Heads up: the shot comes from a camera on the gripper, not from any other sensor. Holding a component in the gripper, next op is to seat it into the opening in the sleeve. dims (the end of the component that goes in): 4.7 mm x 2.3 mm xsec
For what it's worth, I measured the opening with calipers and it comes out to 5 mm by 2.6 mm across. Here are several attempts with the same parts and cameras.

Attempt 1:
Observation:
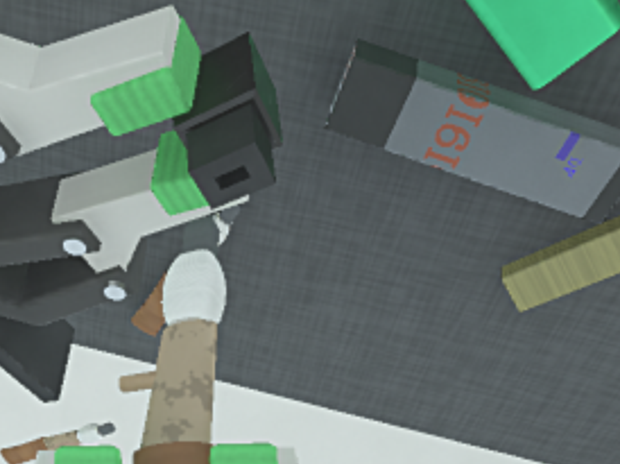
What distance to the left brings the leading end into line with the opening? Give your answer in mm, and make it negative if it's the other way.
-4.8
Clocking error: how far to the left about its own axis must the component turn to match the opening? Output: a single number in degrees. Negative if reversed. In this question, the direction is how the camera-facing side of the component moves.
2
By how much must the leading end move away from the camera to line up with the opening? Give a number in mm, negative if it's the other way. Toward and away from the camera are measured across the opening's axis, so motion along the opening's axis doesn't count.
-0.7
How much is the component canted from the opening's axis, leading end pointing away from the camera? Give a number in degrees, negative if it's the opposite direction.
-2

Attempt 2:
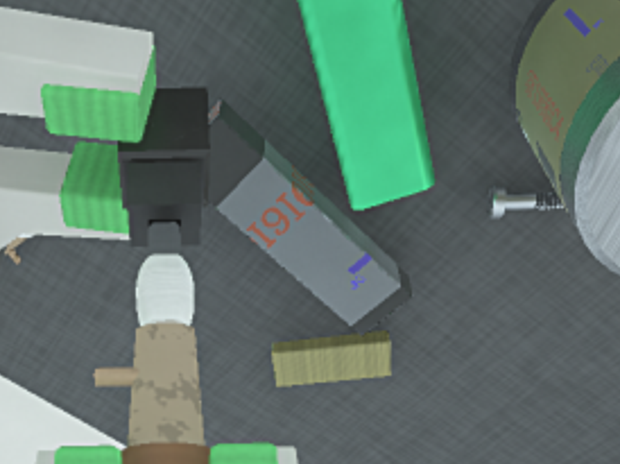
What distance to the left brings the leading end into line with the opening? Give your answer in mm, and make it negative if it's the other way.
0.0
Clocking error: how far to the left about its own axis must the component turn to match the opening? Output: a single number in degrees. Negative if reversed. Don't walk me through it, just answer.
0
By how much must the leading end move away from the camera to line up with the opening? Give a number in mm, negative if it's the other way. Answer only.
0.0
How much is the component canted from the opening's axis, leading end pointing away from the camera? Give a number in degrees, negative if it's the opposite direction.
0

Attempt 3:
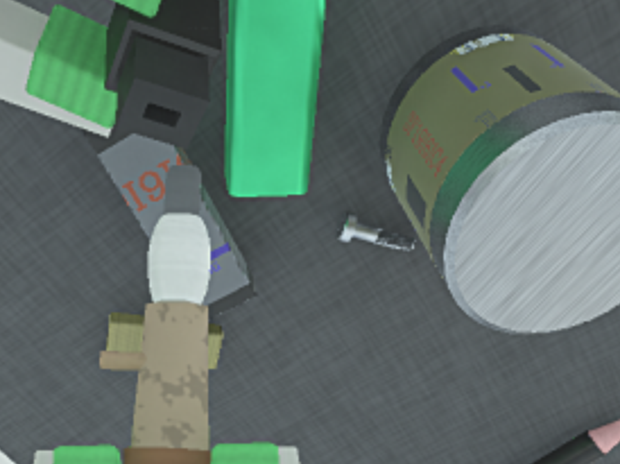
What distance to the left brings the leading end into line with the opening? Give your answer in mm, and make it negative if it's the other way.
3.0
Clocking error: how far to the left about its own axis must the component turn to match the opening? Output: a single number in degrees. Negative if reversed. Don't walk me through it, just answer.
-22
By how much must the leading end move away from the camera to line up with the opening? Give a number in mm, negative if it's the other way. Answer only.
-0.5
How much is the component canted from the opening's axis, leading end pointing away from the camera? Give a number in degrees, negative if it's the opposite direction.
-19

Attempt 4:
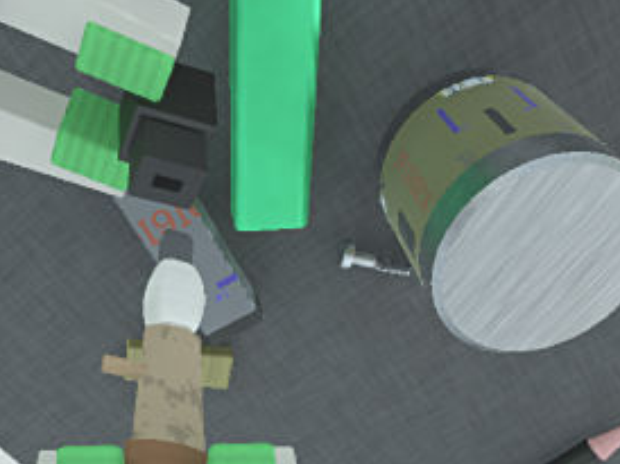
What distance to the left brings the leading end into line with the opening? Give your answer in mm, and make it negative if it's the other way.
1.2
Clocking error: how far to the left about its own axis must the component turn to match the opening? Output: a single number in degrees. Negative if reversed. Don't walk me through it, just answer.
0
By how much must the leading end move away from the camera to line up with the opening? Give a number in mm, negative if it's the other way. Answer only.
2.9
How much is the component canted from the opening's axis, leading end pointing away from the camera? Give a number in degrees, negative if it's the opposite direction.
1

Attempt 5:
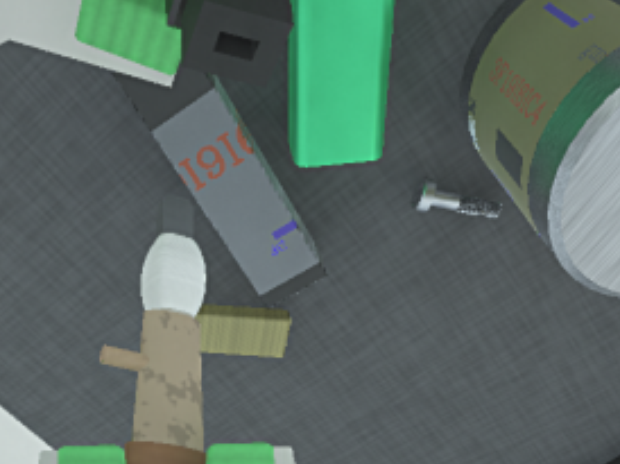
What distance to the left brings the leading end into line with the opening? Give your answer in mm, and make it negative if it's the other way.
-8.6
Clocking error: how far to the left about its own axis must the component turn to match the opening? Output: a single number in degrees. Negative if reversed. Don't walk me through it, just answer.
7
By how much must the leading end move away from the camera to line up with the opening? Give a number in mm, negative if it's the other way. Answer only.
-22.5
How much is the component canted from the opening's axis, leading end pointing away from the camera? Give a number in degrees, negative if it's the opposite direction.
-8

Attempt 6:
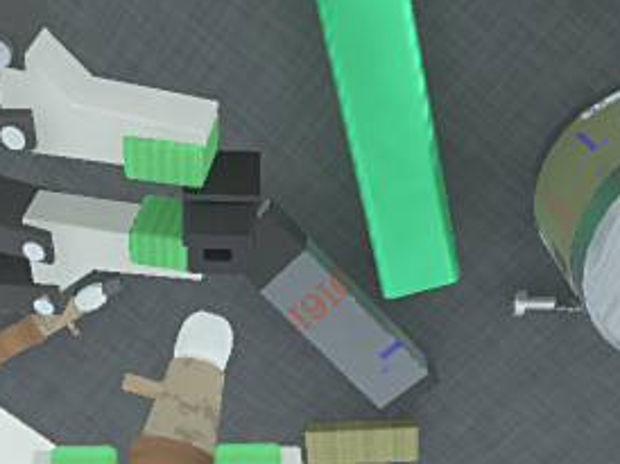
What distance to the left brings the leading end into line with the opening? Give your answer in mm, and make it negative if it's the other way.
0.0
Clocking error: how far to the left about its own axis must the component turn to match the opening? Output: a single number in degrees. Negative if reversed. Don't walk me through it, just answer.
12
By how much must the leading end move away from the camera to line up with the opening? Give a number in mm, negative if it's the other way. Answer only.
2.2
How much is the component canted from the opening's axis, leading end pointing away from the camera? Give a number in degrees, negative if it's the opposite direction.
11

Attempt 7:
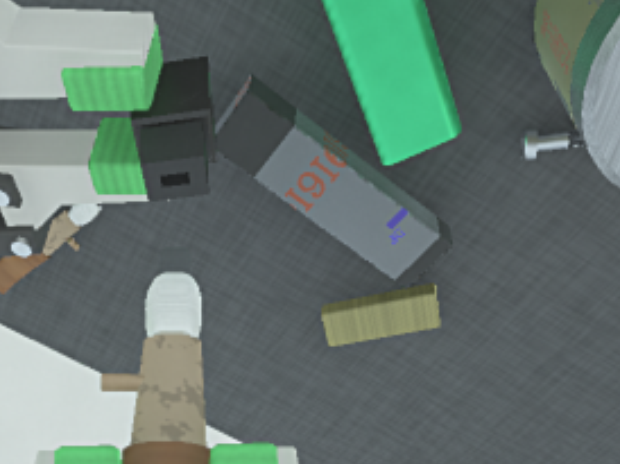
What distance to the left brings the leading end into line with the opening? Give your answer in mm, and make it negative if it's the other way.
0.0
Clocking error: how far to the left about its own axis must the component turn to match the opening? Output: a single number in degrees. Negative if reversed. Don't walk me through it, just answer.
7
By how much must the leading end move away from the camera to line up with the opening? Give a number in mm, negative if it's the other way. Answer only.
4.8
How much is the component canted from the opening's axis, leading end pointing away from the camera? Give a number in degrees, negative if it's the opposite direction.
7

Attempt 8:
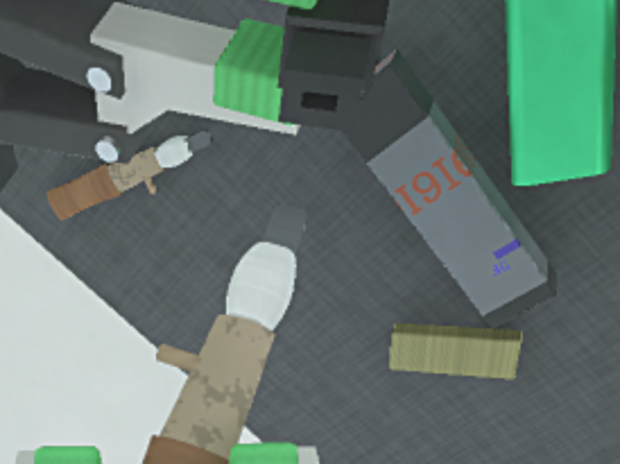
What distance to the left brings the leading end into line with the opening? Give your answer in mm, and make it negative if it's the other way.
-0.3
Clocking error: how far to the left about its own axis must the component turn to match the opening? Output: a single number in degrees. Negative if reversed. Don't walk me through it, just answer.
0
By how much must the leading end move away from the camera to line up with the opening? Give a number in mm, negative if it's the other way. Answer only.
-6.5
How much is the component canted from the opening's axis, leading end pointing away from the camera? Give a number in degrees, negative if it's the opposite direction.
-10
